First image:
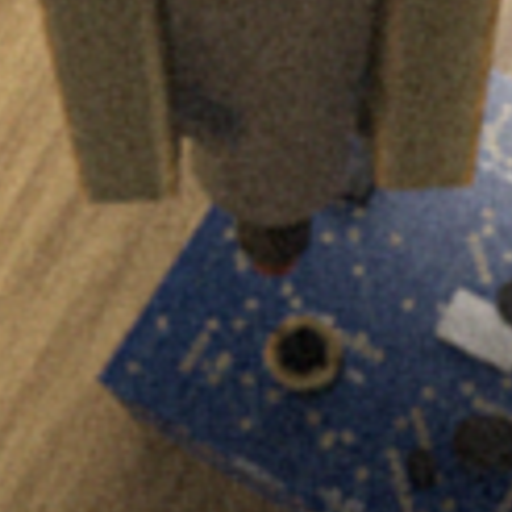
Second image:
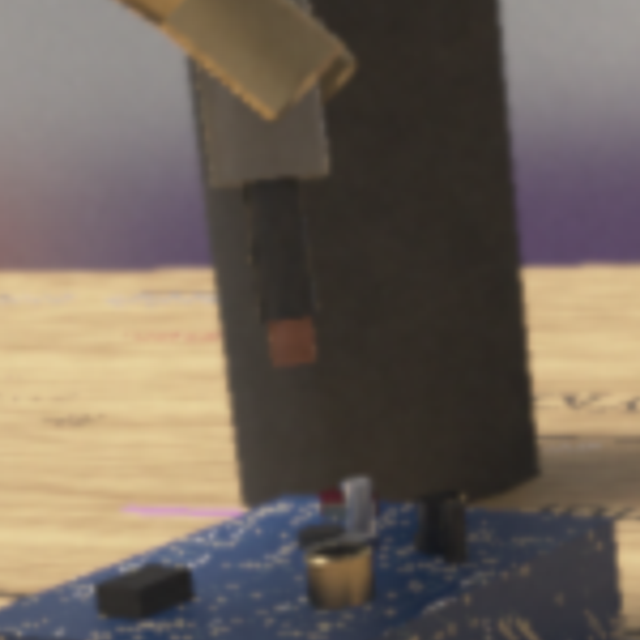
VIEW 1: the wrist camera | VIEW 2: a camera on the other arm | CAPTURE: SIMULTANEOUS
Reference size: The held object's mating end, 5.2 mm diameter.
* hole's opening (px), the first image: (303, 350)
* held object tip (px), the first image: (274, 253)
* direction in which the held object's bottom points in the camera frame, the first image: [0.02, 0.42, 0.91]
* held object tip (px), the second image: (294, 363)
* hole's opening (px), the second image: (337, 550)
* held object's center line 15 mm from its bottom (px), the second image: (279, 242)
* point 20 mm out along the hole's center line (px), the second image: (319, 394)
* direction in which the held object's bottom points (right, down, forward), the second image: [0.11, 0.99, 0.05]
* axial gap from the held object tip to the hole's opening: 24 mm
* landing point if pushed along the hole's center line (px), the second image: (316, 552)
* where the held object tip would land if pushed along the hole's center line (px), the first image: (303, 328)
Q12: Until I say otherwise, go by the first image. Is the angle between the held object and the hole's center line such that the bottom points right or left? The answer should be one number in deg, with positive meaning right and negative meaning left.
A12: -8
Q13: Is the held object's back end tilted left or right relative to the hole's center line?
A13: right
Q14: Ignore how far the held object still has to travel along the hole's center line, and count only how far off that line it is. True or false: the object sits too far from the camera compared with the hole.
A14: True
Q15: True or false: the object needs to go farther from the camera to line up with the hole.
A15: False
